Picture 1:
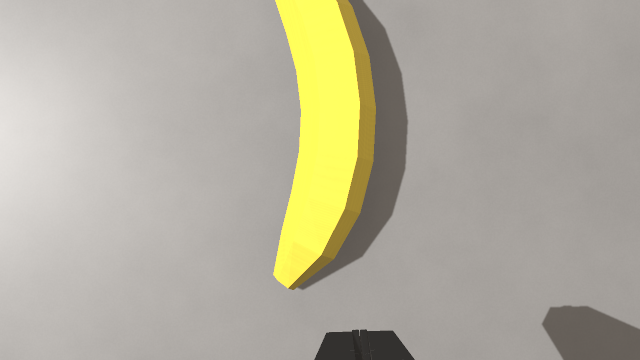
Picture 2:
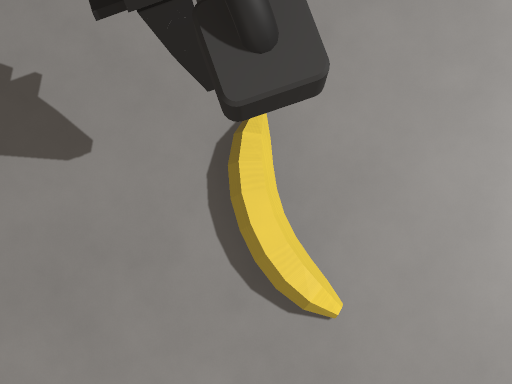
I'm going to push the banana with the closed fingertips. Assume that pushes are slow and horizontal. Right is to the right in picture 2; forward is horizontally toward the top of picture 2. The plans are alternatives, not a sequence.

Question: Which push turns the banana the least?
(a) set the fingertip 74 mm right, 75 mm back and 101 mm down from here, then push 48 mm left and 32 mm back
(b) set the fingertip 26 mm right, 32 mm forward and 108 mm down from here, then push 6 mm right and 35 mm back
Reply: (b)

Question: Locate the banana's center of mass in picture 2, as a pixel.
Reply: (270, 218)

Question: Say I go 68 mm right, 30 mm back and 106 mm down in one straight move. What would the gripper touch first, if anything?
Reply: Nothing

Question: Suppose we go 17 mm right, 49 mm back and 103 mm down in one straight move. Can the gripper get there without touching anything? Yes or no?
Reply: No

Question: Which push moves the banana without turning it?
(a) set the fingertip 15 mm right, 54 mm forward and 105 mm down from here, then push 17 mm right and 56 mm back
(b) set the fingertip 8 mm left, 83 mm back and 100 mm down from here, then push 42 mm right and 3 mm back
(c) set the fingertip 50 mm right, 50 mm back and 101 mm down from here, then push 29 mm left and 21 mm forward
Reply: (a)
